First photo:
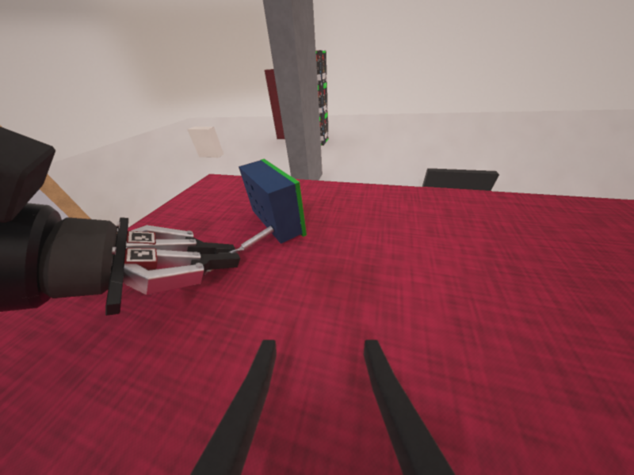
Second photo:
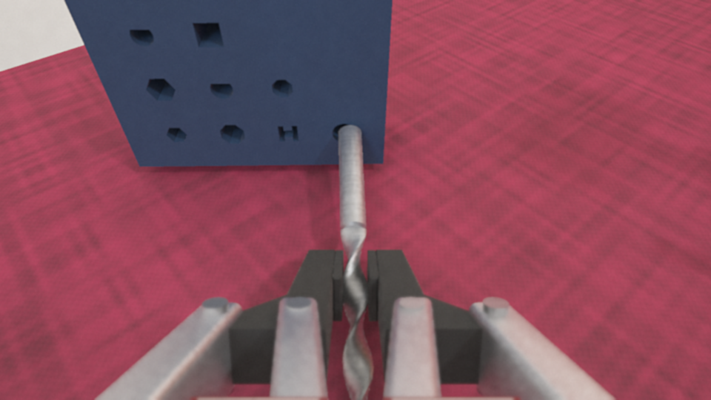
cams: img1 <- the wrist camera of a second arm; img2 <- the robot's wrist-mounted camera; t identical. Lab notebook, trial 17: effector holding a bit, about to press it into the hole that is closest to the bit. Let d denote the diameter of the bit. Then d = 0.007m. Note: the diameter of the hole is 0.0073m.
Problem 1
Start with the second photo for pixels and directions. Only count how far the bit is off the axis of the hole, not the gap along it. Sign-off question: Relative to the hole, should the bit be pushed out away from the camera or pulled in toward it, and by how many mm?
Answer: Out away from the camera, 1 mm

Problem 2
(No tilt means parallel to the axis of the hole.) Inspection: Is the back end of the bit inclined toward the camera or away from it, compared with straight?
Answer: The back end is inclined 10° away from the camera.

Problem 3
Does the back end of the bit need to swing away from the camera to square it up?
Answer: No

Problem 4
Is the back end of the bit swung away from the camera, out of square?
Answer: Yes

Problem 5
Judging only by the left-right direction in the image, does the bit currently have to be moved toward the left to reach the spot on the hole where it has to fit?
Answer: Yes

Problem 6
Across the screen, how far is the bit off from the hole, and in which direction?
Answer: 2 mm to the right
